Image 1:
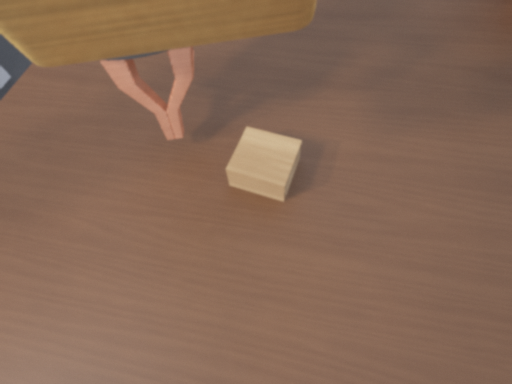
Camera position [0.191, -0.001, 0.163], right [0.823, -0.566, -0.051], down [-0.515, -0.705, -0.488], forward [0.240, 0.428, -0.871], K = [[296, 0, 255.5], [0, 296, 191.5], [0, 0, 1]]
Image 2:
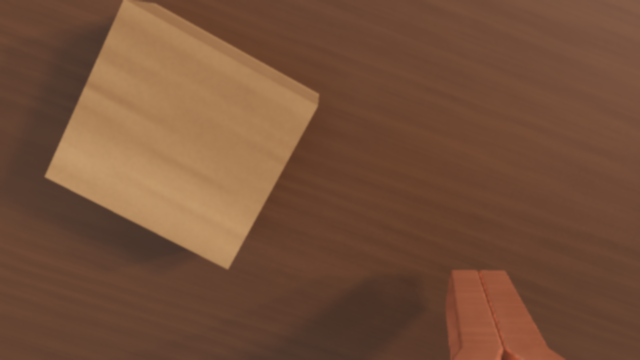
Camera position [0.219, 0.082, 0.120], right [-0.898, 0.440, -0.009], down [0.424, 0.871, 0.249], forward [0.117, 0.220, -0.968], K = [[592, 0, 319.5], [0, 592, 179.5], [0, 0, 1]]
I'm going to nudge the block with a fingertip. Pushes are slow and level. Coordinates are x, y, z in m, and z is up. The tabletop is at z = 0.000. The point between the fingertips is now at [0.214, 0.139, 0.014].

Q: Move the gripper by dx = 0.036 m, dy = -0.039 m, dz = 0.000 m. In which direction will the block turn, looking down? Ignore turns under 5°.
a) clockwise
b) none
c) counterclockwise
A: a

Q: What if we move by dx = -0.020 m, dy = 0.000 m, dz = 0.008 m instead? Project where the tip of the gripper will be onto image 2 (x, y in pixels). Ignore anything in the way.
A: [594, 263]

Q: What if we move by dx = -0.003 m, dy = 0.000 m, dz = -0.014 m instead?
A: [473, 256]
